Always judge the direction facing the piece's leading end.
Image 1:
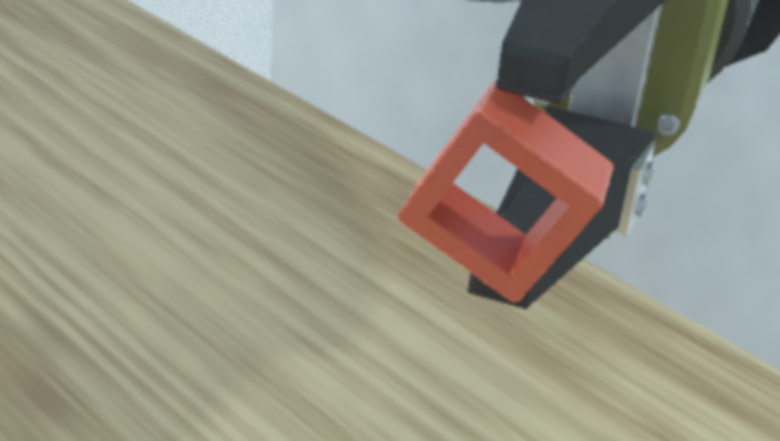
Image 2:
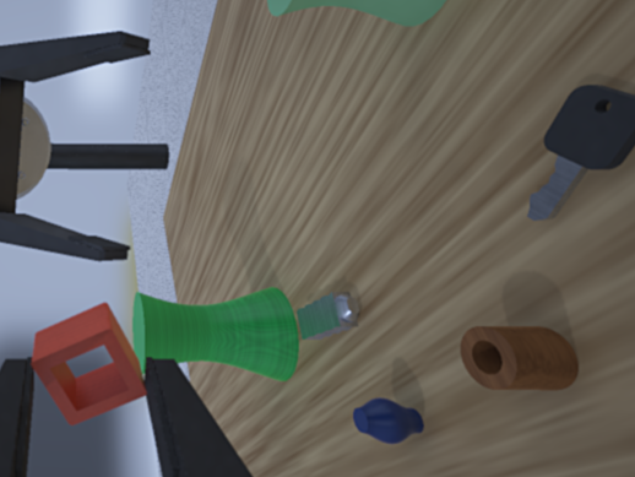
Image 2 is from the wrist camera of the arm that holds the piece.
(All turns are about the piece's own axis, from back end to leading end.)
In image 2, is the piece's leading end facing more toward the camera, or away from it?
away

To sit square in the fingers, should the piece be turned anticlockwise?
yes

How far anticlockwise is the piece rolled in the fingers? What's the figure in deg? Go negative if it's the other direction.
-27.1
